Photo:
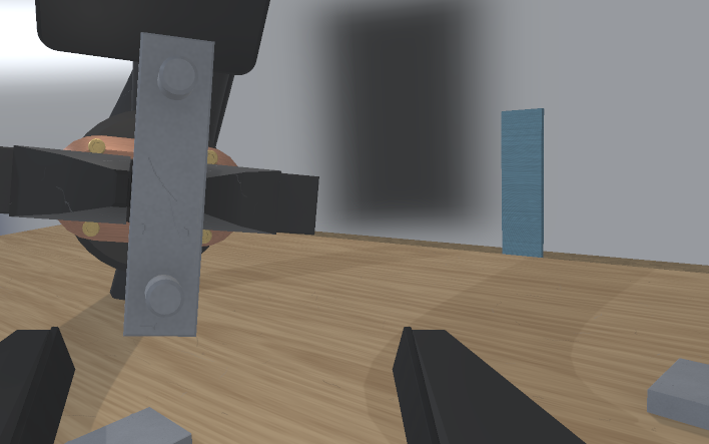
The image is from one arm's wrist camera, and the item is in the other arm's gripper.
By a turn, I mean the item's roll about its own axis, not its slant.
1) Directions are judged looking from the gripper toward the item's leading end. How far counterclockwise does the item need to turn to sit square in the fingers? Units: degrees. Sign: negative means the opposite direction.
+1
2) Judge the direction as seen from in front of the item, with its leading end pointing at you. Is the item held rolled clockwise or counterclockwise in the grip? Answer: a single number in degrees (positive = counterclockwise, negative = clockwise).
+1
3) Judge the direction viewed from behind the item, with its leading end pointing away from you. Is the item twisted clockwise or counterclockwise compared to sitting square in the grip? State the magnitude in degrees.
1° clockwise
